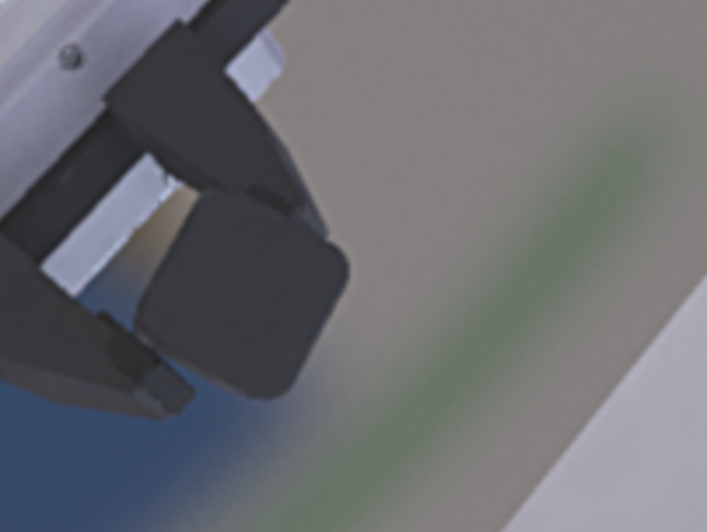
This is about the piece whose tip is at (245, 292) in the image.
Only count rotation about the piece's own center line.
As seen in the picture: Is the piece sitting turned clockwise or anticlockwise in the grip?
Anticlockwise
